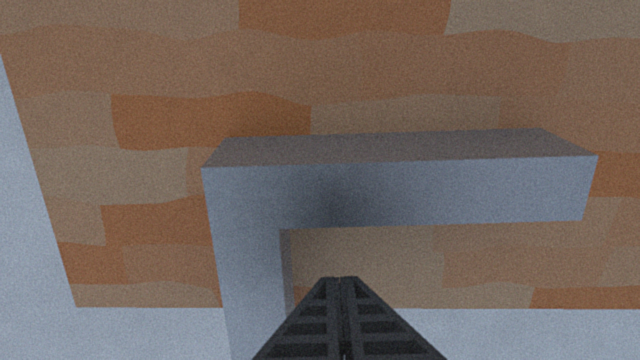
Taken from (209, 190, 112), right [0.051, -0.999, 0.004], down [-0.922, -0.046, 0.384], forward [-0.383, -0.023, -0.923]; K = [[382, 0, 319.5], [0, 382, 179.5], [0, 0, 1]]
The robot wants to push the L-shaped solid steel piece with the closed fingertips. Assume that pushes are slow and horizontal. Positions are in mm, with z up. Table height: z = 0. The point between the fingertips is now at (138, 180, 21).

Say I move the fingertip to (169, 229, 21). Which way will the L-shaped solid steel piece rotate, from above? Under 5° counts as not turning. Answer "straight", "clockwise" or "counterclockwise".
clockwise
